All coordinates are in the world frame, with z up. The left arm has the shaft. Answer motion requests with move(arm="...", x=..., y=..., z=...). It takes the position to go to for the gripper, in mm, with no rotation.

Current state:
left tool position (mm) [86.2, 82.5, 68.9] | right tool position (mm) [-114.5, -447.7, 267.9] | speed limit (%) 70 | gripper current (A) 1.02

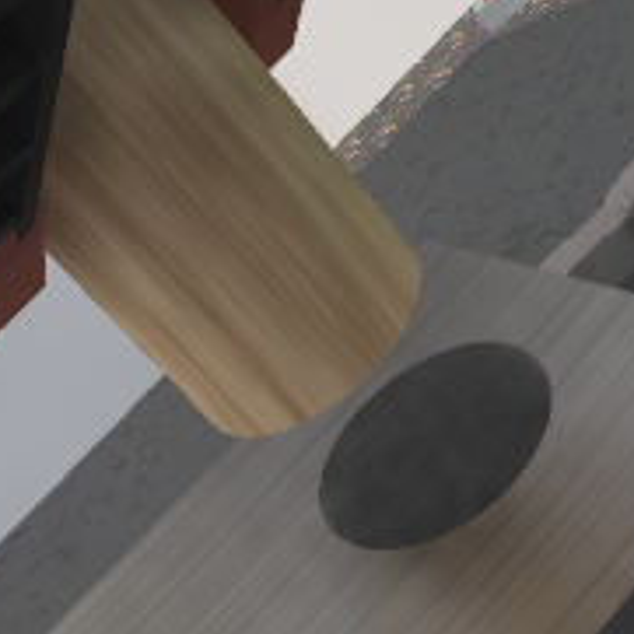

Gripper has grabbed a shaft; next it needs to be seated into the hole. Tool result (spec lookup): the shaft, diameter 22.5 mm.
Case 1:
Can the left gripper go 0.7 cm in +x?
move(arm="left", x=93.2, y=82.5, z=68.9)
